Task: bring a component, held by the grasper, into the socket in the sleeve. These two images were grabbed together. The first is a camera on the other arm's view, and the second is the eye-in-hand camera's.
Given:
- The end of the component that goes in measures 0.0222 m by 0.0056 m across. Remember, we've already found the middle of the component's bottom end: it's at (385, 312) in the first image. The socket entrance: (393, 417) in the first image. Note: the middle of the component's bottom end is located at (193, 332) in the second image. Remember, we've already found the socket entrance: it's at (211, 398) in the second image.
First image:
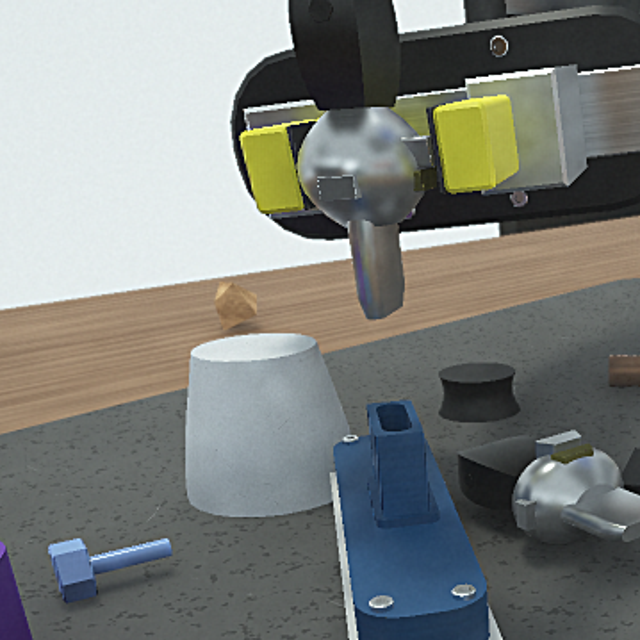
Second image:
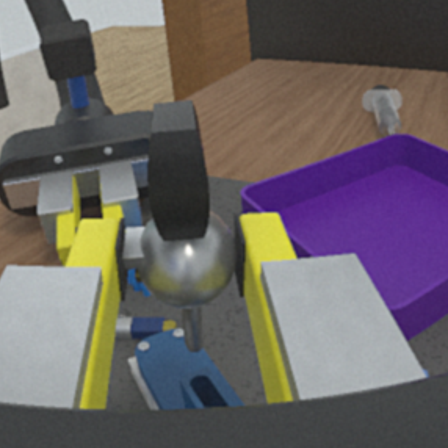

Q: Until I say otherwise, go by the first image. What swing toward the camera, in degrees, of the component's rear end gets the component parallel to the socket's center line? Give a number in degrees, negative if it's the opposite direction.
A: 1.2
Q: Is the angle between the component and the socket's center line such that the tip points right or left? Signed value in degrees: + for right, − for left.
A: 1.8
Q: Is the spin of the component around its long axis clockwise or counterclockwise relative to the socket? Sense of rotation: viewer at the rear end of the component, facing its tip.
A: clockwise
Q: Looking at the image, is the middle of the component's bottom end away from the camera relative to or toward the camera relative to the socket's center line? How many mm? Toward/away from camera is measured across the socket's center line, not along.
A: toward, 7.0 mm
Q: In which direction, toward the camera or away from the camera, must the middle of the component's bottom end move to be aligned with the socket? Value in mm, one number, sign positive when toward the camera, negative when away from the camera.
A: -7.0
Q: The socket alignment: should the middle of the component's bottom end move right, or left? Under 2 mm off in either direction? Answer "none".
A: none
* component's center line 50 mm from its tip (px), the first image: (352, 70)
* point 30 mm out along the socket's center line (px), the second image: (202, 339)
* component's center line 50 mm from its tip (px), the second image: (180, 193)
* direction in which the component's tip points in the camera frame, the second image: [0.08, 0.94, 0.34]
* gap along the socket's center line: 27.0 mm
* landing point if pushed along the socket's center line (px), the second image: (201, 385)
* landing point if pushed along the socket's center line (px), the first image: (396, 425)
